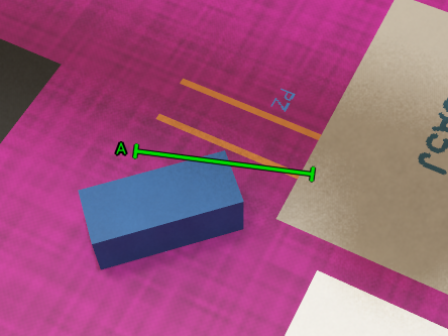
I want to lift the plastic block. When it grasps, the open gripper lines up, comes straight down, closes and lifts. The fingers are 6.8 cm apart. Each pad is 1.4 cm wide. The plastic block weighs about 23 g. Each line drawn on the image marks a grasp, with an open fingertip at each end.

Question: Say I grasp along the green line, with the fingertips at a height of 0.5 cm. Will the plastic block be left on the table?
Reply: Yes
